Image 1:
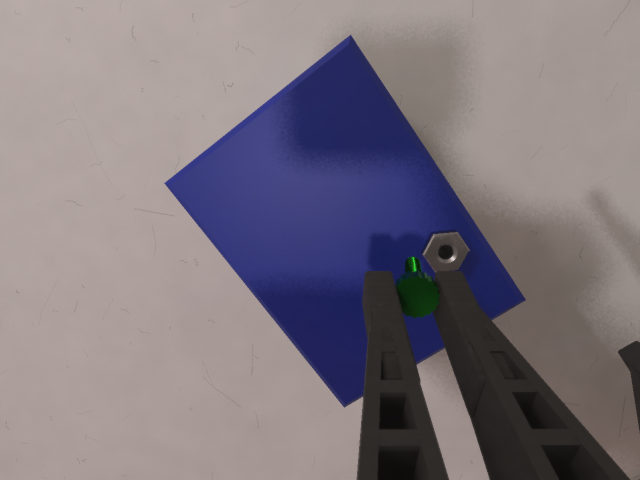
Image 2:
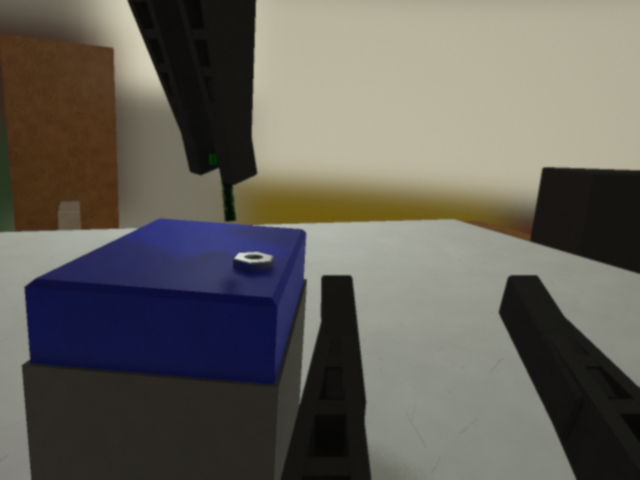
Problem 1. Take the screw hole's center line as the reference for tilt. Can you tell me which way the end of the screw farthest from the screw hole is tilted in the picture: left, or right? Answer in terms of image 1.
Left
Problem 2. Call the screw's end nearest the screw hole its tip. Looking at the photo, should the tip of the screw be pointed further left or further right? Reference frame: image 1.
It should be pointed further left.
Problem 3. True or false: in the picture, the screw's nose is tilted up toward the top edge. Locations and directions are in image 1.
True
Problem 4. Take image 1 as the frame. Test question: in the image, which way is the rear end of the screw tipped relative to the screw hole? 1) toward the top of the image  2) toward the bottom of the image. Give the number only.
2
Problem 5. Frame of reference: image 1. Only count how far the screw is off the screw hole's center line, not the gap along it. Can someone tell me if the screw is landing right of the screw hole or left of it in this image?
It's landing left of it.
